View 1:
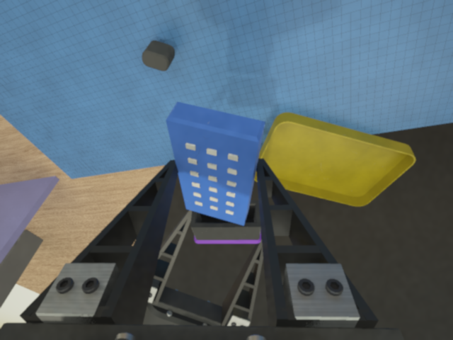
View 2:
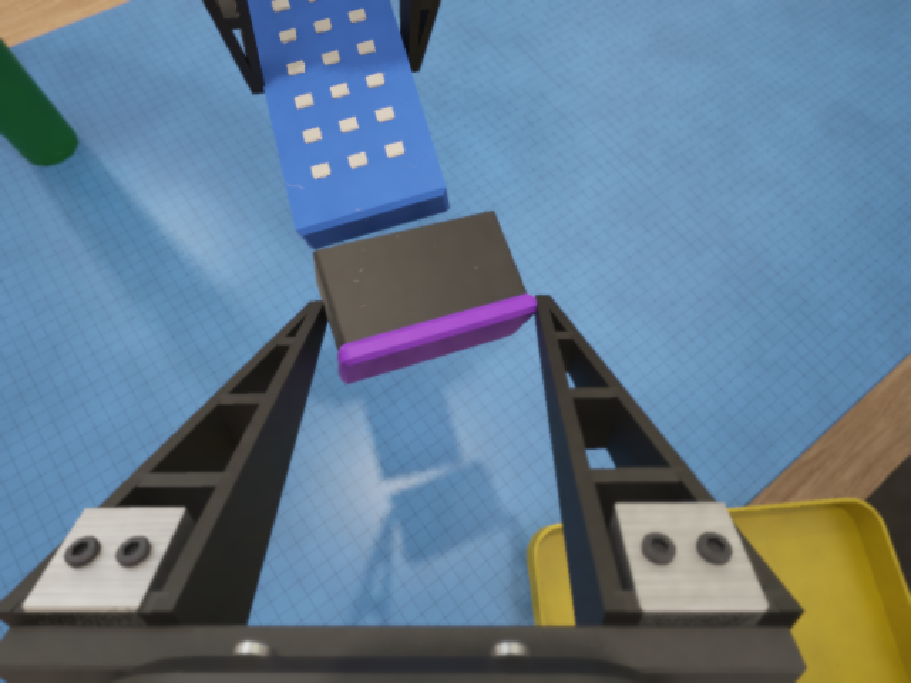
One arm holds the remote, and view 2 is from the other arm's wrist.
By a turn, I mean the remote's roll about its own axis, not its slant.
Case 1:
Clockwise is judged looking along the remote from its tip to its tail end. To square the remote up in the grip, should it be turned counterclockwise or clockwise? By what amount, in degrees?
clockwise, 16°
